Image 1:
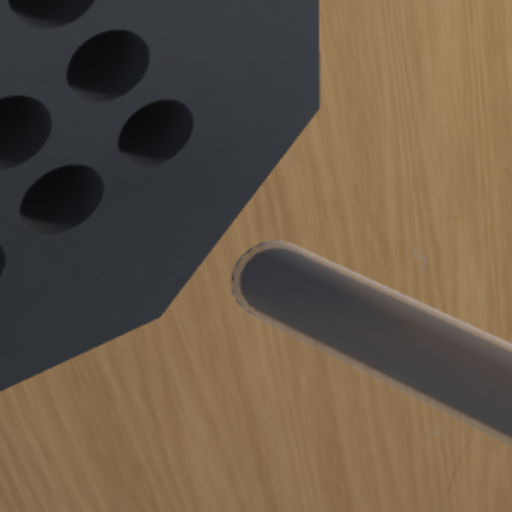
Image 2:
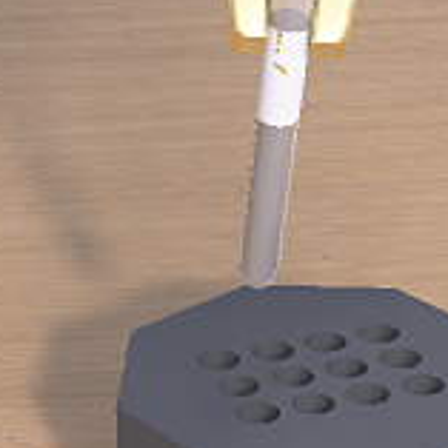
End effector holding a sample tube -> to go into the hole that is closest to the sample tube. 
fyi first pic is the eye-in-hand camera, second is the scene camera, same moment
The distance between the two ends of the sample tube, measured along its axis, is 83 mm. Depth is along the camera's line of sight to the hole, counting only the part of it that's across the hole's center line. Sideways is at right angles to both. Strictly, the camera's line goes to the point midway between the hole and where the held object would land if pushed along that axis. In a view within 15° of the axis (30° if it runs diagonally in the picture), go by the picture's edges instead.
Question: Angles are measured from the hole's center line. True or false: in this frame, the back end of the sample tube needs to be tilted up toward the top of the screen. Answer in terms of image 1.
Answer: False

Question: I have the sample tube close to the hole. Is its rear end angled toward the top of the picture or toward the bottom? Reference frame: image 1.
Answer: Top

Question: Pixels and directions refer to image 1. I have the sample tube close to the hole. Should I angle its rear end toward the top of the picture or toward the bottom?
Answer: Bottom

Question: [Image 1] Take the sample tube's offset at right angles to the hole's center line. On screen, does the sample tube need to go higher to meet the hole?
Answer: Yes

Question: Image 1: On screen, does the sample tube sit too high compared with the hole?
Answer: No

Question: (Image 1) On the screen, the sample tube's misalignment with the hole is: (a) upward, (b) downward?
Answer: (b) downward

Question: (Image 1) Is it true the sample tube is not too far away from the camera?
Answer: Yes
